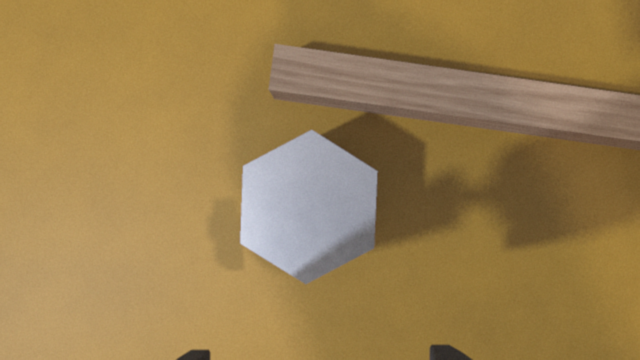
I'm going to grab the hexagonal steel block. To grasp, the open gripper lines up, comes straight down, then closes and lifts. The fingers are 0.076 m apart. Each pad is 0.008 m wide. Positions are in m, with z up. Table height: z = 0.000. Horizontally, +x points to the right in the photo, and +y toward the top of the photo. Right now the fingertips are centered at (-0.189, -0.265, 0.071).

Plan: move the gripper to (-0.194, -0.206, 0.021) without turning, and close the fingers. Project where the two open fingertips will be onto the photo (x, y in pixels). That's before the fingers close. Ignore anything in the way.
(232, 183) and (388, 181)

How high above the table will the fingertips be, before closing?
0.021 m

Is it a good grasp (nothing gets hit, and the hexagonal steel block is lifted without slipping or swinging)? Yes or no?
Yes

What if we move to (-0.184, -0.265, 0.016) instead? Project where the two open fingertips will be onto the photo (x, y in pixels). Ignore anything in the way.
(253, 302) and (404, 299)

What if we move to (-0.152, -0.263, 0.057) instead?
(318, 334) and (513, 330)

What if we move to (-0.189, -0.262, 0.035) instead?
(234, 310) and (404, 307)

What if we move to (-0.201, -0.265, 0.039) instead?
(206, 321) and (379, 317)

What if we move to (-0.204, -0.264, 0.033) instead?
(203, 313) and (370, 310)

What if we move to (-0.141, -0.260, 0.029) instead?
(341, 300) and (502, 297)

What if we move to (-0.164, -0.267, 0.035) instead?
(290, 320) and (459, 316)
